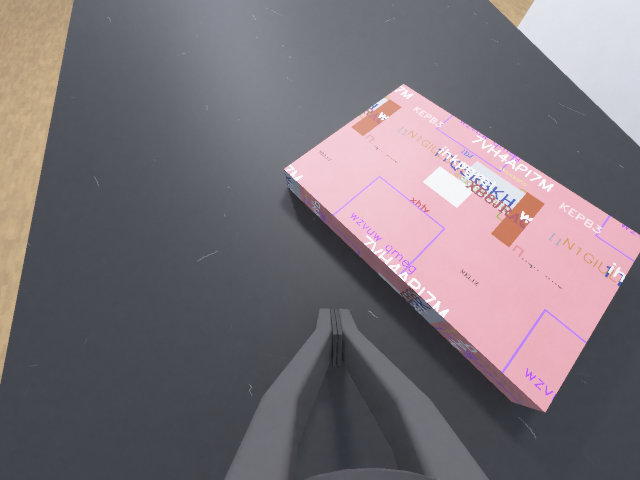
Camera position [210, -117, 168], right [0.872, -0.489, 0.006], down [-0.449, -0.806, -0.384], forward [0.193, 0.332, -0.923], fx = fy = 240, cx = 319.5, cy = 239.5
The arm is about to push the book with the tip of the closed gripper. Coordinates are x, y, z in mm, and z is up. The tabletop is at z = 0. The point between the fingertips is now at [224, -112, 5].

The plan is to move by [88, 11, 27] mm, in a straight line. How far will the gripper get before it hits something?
About 37 mm

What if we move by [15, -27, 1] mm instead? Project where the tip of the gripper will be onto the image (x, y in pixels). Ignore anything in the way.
[377, 350]
